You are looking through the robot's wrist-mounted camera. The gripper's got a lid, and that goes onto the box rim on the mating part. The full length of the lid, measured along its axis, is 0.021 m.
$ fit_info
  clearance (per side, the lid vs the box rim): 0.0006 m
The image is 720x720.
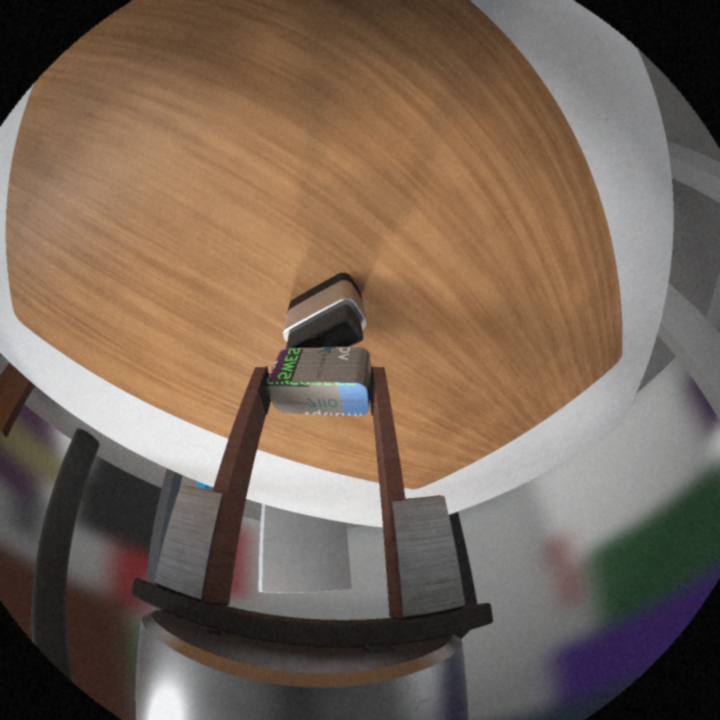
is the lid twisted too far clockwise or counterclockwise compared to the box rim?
clockwise

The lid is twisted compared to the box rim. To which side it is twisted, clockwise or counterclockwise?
Clockwise

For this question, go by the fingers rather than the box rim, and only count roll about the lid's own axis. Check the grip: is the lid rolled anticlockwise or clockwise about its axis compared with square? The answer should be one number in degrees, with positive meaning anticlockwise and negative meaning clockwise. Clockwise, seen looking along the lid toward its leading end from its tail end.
7

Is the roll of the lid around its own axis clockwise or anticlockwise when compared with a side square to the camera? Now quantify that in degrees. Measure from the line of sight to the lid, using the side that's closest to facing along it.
anticlockwise, 21 degrees

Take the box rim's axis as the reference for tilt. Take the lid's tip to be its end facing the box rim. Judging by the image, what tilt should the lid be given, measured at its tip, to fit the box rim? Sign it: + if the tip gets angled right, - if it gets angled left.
-10°

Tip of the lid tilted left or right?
Right

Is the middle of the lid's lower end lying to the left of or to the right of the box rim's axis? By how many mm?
right, 0.7 mm

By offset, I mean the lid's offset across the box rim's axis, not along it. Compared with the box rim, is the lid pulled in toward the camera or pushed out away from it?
Pushed out

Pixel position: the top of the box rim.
(323, 344)

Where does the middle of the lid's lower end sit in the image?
(325, 364)

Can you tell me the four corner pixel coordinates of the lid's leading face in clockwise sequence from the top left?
(276, 348), (369, 346), (372, 380), (288, 379)

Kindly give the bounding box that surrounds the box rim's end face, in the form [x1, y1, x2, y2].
[283, 316, 365, 369]

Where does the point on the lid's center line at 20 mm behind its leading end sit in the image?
(316, 397)

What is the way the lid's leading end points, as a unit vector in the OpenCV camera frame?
[0.11, -0.69, 0.72]

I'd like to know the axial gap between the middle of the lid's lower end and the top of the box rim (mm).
12.1 mm

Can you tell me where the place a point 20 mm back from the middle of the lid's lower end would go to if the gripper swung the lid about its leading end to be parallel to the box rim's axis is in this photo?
(325, 398)

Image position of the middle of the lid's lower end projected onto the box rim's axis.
(323, 361)
